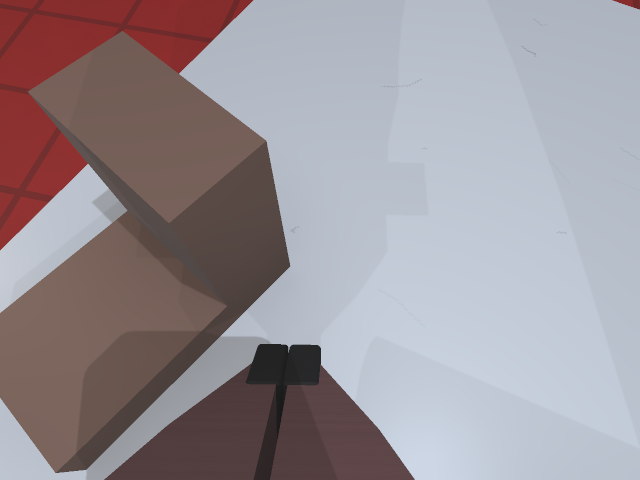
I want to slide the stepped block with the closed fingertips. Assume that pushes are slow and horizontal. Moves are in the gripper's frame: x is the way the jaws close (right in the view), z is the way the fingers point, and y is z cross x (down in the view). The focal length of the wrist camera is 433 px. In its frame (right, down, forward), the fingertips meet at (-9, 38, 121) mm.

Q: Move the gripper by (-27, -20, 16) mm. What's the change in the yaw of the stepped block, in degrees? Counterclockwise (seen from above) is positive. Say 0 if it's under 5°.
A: 0
